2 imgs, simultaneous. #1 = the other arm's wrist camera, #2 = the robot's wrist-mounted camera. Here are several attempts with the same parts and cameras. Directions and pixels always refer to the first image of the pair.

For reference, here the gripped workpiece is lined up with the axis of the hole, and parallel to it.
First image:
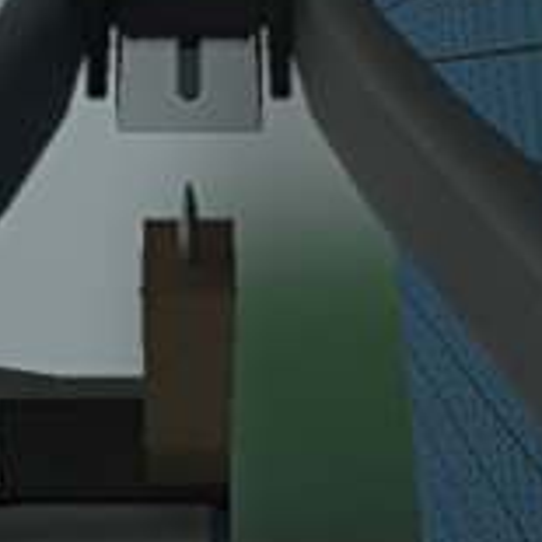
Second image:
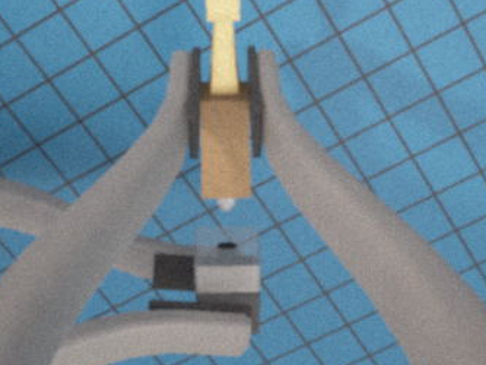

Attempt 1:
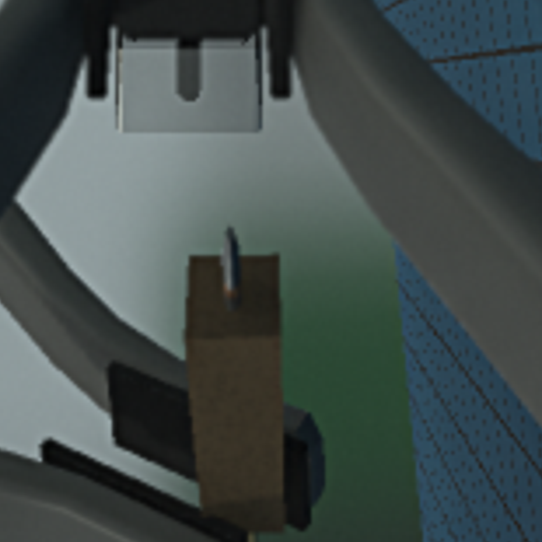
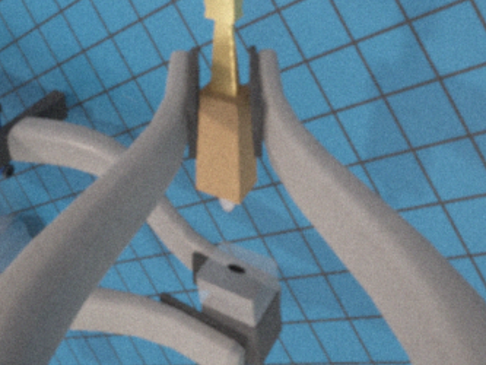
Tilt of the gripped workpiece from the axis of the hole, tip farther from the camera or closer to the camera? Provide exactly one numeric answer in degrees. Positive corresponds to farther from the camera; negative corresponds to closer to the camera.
-4

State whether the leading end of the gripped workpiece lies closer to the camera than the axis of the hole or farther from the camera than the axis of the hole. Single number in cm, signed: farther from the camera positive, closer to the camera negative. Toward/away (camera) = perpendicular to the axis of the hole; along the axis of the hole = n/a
-0.32

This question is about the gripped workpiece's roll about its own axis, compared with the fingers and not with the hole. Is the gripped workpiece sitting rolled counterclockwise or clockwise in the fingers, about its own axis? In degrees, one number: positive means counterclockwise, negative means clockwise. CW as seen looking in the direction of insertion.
-29

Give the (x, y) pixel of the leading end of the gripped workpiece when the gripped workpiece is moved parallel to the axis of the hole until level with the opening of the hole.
[231, 106]

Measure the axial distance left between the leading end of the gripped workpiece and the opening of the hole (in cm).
1.34

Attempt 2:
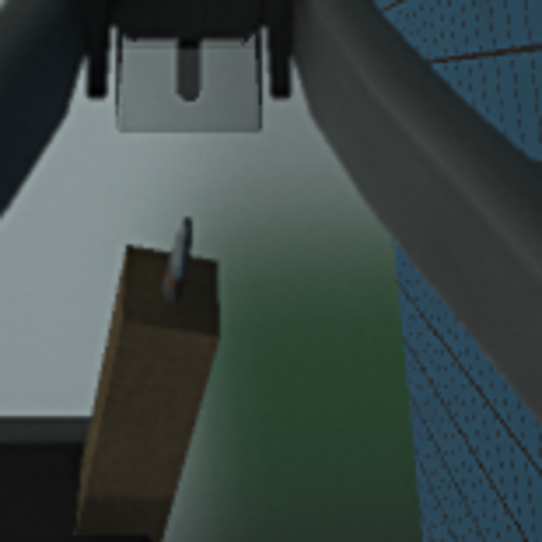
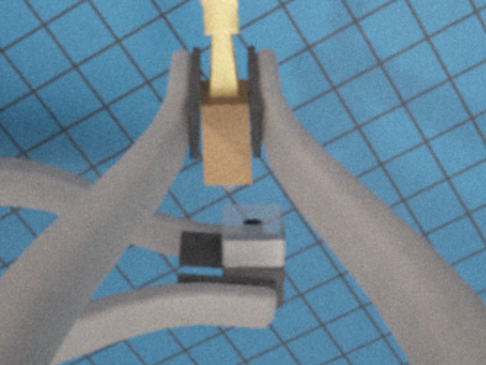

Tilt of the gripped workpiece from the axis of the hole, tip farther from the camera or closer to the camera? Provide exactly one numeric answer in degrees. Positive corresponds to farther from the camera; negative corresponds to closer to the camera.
1

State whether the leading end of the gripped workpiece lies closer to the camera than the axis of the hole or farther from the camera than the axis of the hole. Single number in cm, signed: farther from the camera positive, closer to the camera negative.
-0.58

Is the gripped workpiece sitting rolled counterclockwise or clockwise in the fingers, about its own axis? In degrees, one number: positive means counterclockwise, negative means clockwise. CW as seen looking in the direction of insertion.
0

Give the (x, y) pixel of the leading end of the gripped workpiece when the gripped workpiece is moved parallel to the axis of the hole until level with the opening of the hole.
[187, 122]

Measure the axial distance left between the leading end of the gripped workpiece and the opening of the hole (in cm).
1.03

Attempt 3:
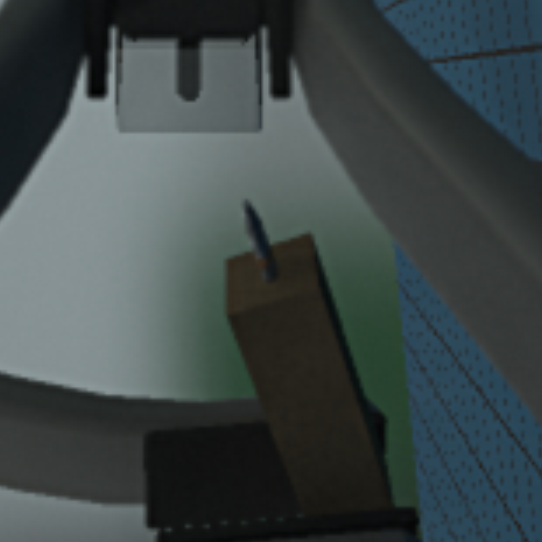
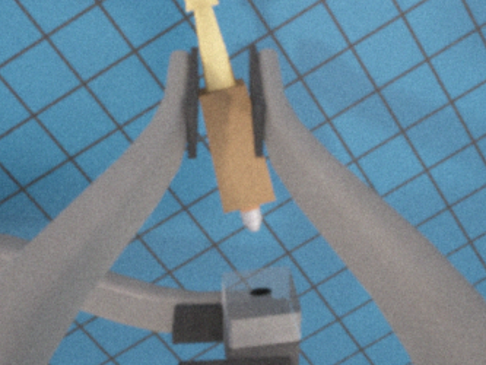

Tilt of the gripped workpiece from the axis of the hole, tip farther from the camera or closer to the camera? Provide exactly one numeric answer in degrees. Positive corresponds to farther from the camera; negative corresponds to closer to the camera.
10

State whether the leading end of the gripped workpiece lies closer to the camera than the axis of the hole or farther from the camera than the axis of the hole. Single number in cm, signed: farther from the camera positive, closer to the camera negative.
-0.03

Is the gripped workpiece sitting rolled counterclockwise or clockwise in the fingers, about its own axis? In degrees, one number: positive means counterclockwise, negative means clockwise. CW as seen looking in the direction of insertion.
4

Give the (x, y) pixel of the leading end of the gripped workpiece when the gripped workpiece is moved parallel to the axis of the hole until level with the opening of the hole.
[247, 89]

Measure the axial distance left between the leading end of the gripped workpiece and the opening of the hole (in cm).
1.22
